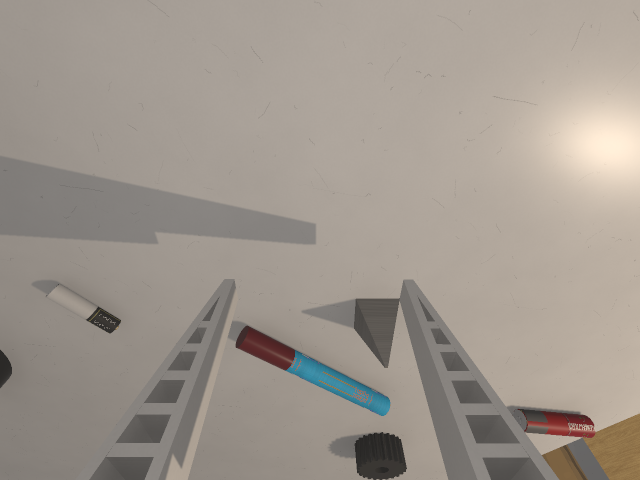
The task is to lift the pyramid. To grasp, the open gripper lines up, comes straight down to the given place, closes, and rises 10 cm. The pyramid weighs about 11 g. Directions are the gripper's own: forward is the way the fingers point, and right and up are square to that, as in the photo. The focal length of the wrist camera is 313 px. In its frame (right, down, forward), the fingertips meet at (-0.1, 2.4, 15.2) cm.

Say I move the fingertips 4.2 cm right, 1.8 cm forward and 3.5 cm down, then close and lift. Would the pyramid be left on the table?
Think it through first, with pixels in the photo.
Open fingertips: (322, 312) and (456, 313)
Their height above the table: 2.1 cm
Way in: clear.
Between the pads: nothing. They close 0.9 cm to the side of it.
Answer: Yes
